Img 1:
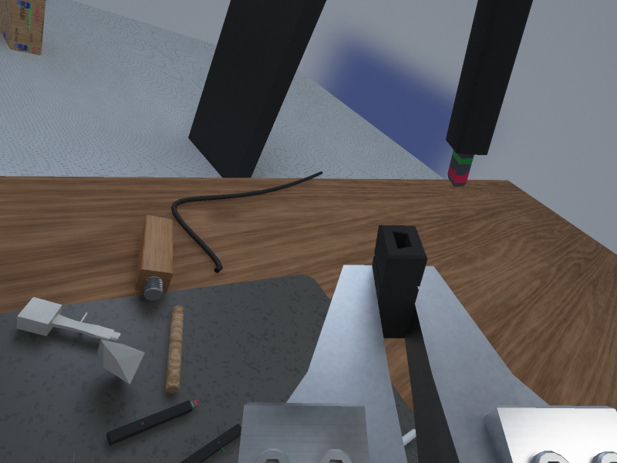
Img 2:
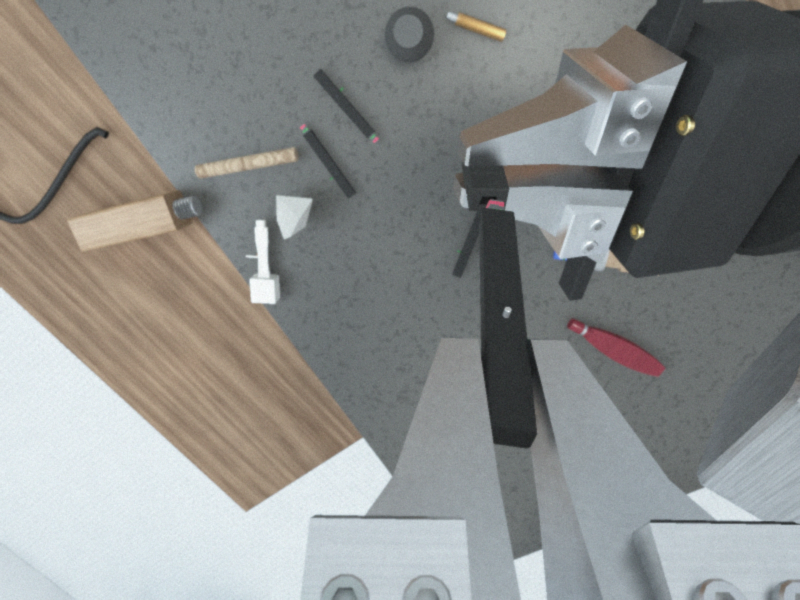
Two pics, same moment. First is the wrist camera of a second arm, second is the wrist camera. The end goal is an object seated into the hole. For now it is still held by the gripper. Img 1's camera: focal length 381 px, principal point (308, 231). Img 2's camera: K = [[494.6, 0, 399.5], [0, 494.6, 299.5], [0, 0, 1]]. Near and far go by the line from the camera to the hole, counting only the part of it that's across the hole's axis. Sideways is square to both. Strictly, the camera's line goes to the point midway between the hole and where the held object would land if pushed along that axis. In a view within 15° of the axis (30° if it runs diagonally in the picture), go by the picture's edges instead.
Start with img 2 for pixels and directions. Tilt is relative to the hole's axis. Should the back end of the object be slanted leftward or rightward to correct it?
It should be slanted rightward.

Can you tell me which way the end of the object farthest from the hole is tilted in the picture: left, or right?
Left

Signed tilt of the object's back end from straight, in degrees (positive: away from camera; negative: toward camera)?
-3°

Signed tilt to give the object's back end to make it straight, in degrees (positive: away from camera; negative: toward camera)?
+3°

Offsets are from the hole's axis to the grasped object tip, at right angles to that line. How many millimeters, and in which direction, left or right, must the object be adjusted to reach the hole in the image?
1.5 mm, left

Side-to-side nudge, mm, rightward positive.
-1.5 mm

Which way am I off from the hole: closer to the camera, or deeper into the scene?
Closer to the camera.

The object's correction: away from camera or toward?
Away from the camera.

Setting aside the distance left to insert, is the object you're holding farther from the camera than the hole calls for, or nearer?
Nearer
